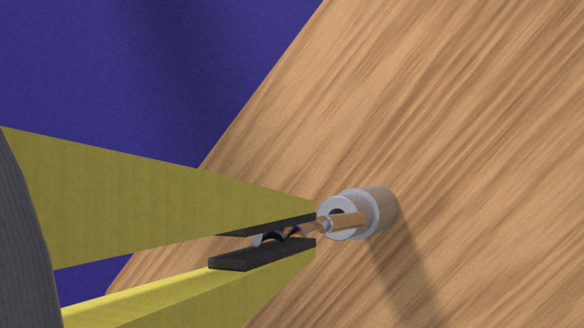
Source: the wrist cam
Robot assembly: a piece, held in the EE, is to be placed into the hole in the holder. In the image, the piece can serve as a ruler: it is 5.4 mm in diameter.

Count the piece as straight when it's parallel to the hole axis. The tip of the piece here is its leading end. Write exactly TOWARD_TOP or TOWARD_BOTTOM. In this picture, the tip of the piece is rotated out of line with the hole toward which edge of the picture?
TOWARD_BOTTOM
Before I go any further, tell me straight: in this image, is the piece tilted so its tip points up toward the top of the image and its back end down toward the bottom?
No
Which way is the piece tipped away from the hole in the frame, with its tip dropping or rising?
dropping
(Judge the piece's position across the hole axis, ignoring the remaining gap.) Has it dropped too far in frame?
Yes
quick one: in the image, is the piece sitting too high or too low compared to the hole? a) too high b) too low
b
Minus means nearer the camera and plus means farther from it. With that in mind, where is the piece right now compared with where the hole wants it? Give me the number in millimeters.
-8 mm
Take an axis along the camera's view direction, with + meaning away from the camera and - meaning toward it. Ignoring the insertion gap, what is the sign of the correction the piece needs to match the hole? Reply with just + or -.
+
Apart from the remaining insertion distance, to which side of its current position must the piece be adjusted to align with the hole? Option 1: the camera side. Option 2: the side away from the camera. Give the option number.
2
